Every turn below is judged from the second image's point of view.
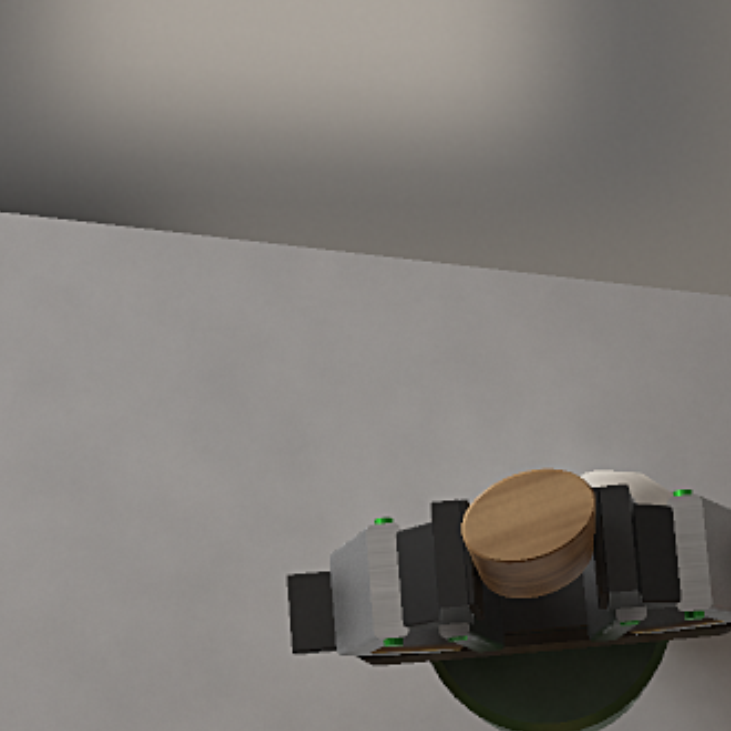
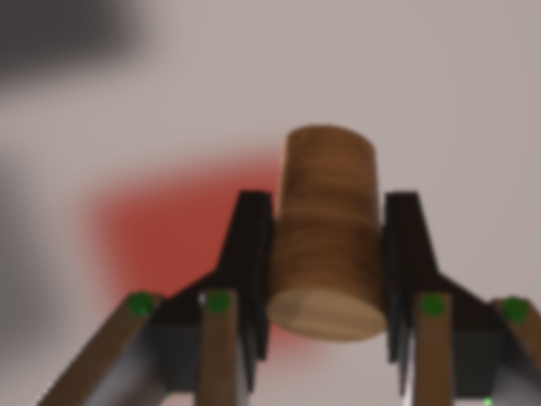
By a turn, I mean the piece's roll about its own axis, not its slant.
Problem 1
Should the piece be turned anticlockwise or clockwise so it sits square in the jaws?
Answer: Anticlockwise

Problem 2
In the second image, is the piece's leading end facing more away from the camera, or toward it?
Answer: Away
